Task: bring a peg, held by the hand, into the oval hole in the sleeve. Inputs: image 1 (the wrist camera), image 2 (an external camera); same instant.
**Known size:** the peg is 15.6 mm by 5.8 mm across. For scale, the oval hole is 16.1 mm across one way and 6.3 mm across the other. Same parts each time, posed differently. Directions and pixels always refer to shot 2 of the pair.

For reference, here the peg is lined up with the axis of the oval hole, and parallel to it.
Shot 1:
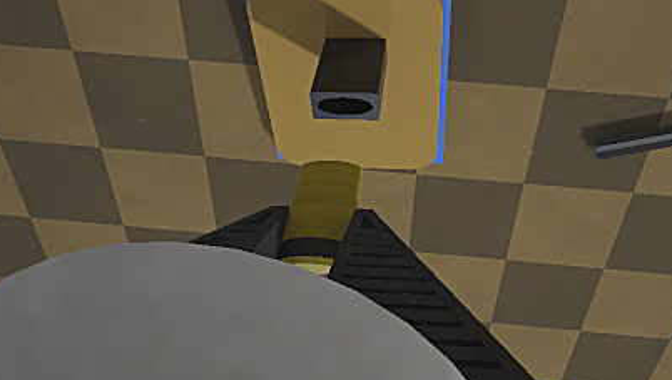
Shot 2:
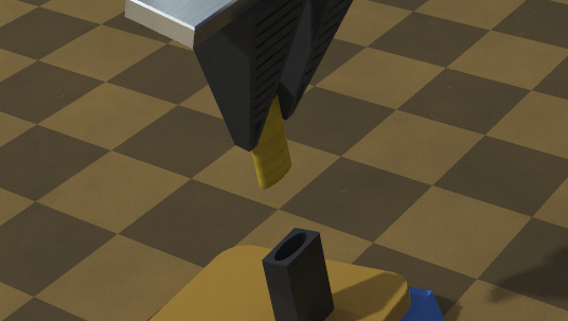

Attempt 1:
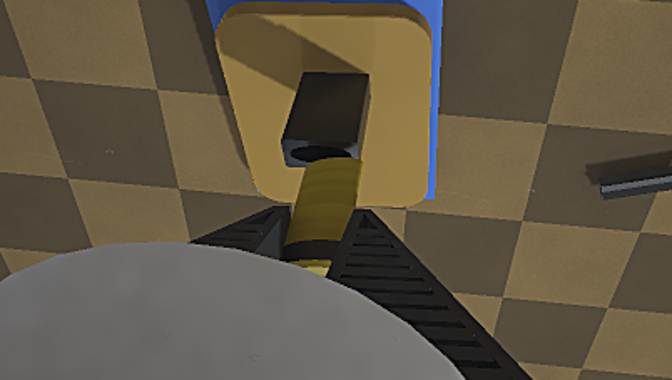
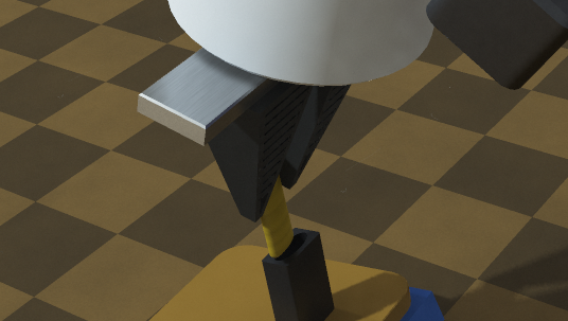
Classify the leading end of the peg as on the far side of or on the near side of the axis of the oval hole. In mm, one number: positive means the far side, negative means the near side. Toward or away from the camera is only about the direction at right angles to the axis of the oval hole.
-3.2
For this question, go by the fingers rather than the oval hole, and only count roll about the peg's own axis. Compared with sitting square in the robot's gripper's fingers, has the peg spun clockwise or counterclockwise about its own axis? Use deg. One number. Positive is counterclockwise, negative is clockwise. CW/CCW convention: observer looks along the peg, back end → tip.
15

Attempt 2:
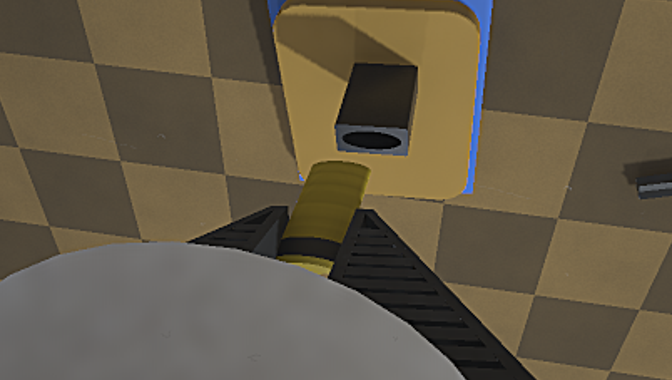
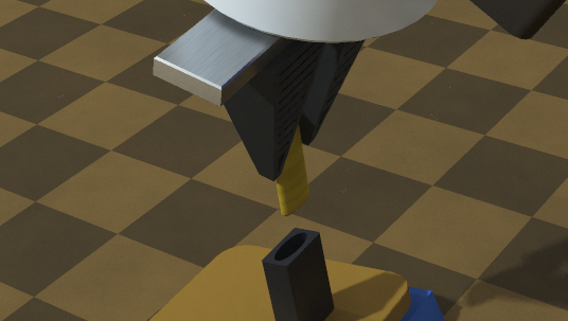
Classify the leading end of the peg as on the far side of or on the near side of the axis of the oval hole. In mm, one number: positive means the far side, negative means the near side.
4.0
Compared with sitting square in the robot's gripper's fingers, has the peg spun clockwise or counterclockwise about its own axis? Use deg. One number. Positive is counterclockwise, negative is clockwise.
5

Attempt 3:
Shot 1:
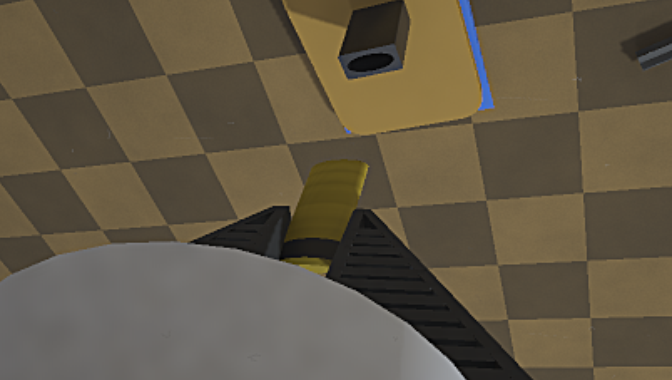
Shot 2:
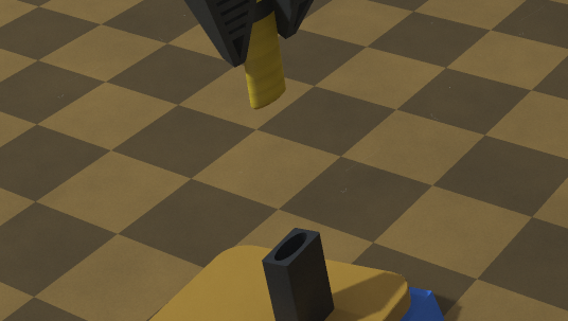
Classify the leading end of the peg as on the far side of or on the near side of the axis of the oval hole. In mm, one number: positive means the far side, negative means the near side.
-3.4
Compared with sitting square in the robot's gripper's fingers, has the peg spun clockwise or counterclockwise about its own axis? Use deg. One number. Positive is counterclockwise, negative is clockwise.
16

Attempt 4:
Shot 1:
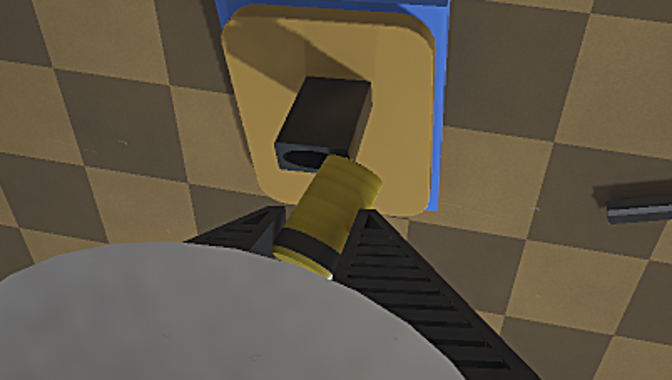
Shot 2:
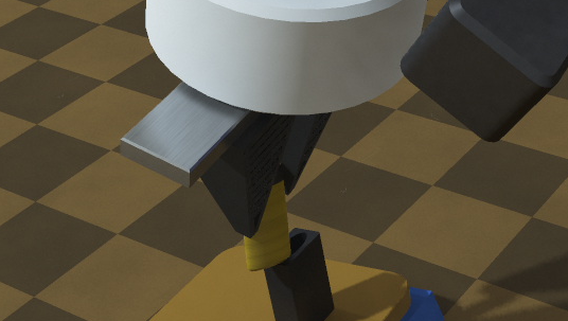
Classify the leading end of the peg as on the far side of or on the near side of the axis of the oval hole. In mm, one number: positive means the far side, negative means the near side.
-9.2
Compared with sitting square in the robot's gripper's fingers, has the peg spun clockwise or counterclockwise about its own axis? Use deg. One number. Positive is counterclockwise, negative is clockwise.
-20

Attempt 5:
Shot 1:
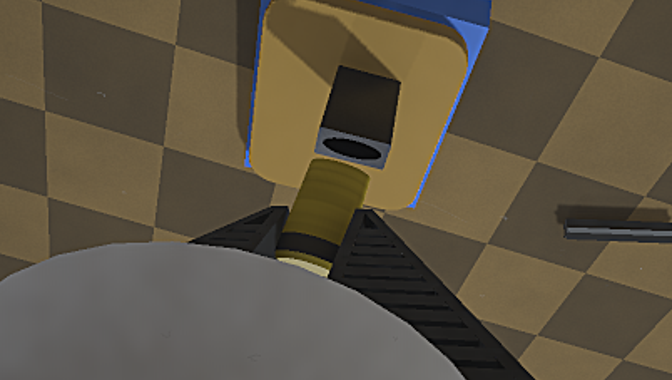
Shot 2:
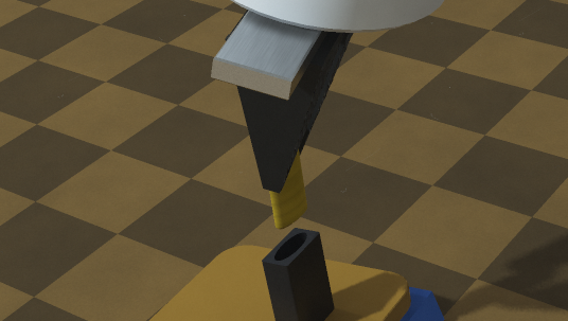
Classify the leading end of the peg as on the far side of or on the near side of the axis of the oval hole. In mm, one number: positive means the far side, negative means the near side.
0.4
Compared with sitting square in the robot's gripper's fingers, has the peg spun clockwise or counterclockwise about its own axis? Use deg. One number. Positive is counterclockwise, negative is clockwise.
-16
